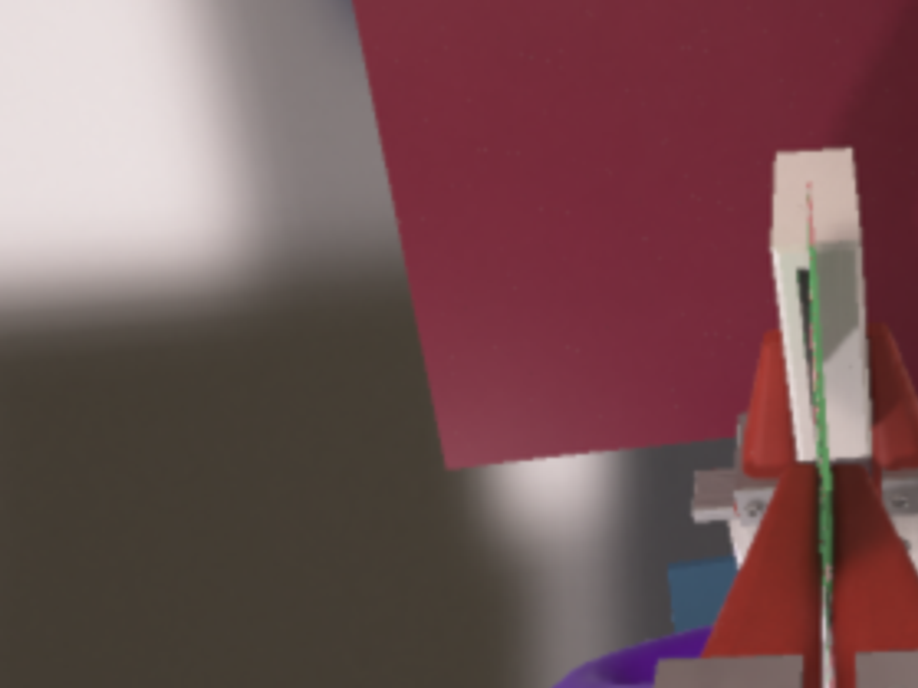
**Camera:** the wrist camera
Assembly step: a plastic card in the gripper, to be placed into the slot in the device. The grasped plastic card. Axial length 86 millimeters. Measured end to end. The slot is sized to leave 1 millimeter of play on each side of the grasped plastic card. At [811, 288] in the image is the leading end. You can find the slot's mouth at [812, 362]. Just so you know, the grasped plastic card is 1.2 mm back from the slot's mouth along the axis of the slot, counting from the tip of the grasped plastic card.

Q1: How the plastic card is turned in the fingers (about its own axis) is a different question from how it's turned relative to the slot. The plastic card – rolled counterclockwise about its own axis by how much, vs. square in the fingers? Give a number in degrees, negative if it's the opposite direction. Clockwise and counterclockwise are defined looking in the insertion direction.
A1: 0

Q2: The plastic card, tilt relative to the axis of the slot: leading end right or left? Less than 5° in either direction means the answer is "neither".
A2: neither

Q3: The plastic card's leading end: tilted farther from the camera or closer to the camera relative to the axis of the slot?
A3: farther

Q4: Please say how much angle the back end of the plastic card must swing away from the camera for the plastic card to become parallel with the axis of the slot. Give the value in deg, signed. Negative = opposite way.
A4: 2

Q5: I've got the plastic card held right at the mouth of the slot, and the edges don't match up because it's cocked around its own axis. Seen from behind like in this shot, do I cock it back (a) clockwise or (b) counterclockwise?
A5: b

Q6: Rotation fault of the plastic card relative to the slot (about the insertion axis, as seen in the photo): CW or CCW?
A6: CW

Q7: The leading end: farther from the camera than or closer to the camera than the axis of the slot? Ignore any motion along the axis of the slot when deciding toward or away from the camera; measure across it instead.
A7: closer
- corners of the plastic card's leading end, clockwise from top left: [806, 187], [810, 187], [816, 375], [812, 376]
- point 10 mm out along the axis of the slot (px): [813, 391]
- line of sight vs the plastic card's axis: 34°
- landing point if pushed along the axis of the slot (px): [811, 285]
